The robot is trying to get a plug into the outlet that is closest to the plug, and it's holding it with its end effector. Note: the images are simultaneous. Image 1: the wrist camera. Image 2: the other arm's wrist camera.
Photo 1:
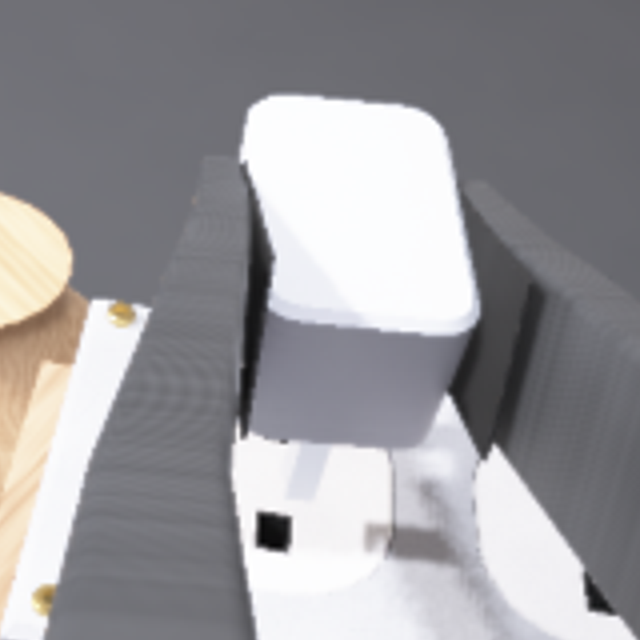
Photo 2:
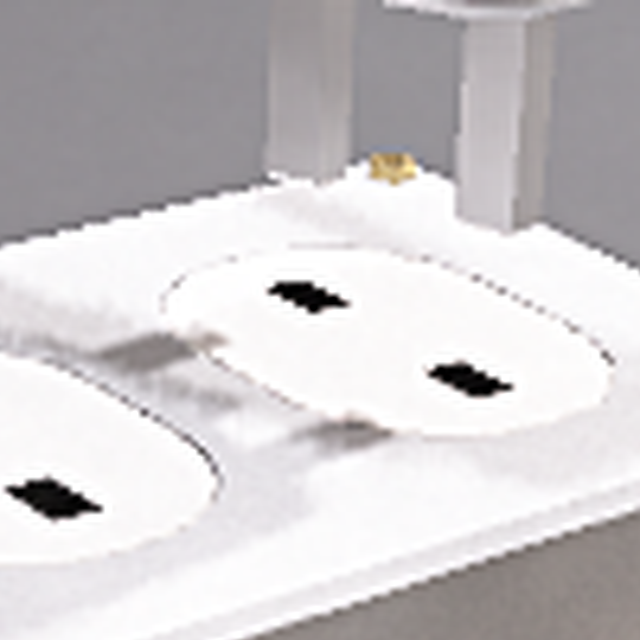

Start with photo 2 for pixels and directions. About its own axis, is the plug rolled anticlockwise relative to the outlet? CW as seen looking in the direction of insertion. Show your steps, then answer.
Across its lower end, its midline runs from [281, 173] to [525, 235]
Matched to the outlet, that would run from [294, 170] to [511, 239]
So it's rolled about 7° anticlockwise
Answer: Yes
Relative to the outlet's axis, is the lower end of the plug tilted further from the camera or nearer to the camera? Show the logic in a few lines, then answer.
Lower end at [399, 203]
10 mm back along its center line: [405, 80]
If it were straight, that would be at [413, 83]
The difference has a component of 2.7 px further from the camera
At about 3.8 px/mm, that's 2.7 / 3.8 = 0.7 mm
Its back end leans asin(0.7 / 10) = 4° that way, so its lower end points nearer to the camera
Answer: Nearer
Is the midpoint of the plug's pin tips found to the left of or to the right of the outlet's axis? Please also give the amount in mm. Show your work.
Lower end at [399, 203], outlet at [385, 336]
Gap along the axis ≈ 11.6 mm
Pushed straight in, it lands at [383, 335]
Its miss has a component of 2.0 px to the left
Scale that way ≈ 10.96 px/mm
Offset = 2.0 / 10.96 = 0.2 mm
Answer: 0.2 mm left
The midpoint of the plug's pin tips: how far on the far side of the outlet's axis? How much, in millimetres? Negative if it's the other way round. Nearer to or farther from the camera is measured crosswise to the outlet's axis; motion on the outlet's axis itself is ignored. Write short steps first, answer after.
Photo 2: lower end at [399, 203], outlet at [385, 336]
Photo 1: lower end at [293, 422], outlet at [278, 476]
Let g be the gap along the axis, d the offset away from photo 2's camera, and s the offset to the right in photo 2
s ≈ -0.2 mm
In photo 2 it looks 10.9 mm out along the axis: 0.93 g + 0.36 d = 10.9
In photo 1 it looks 8.0 mm out along the axis: 0.71 g - 0.56 d + 0.43 s = 8.0
Solving: g = 11.6 mm, d = 0.3 mm
Answer: 0.3
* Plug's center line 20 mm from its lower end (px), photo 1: [322, 323]
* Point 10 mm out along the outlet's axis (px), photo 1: [291, 429]
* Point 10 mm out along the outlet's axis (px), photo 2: [399, 223]
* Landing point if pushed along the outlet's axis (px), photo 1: [278, 478]
